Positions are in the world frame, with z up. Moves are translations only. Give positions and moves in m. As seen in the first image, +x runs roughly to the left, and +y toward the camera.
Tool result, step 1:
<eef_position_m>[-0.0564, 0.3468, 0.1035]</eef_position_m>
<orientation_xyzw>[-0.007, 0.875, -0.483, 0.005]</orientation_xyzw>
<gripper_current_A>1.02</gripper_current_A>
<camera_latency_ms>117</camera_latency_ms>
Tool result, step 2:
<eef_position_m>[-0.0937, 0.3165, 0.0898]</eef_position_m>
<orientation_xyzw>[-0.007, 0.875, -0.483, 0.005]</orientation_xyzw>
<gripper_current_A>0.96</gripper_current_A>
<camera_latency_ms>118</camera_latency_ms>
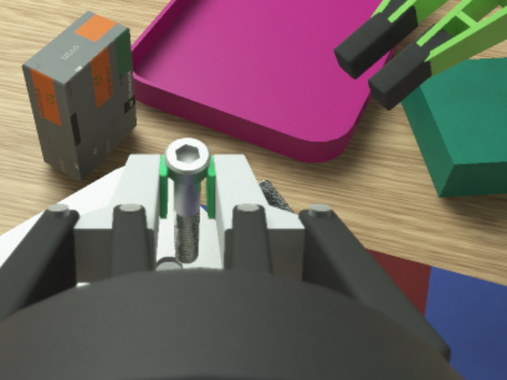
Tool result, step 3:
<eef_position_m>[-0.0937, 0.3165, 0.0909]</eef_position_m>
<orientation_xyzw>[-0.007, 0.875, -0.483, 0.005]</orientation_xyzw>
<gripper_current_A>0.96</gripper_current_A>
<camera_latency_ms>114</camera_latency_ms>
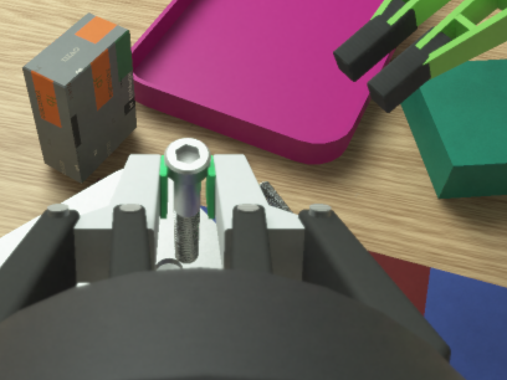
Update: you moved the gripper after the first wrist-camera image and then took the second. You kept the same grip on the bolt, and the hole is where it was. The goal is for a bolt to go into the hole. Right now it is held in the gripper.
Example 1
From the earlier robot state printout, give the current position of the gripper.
[-0.0937, 0.3165, 0.0909]
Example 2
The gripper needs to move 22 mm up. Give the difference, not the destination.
[0.0000, 0.0000, 0.0220]
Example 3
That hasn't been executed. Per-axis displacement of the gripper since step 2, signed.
[0.0000, 0.0000, 0.0011]
